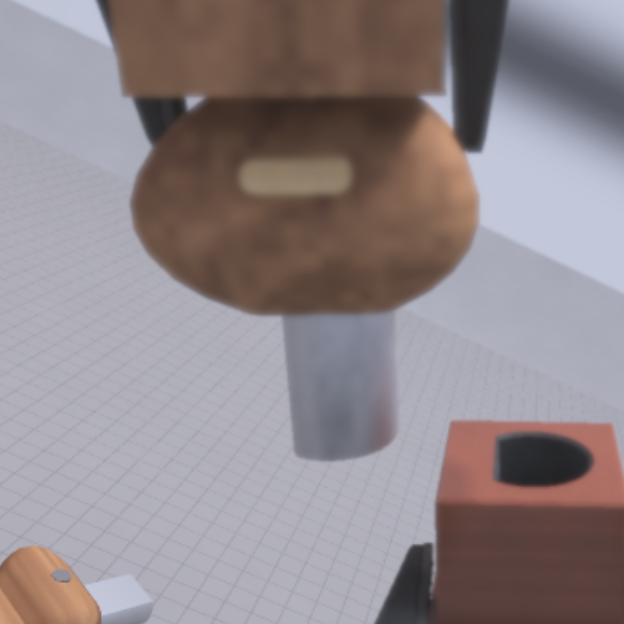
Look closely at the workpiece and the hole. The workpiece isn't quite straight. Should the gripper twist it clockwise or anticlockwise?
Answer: clockwise
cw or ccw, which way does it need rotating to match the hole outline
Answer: cw
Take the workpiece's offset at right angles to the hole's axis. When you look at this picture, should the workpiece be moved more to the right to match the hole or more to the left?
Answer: right
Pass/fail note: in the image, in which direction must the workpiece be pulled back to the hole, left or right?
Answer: Right
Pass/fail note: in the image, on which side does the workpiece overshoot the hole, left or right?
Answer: Left
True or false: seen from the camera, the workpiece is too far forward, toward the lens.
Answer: True
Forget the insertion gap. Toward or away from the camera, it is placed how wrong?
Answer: Too much toward the camera
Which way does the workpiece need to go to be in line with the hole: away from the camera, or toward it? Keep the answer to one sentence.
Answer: It needs to go away from the camera.
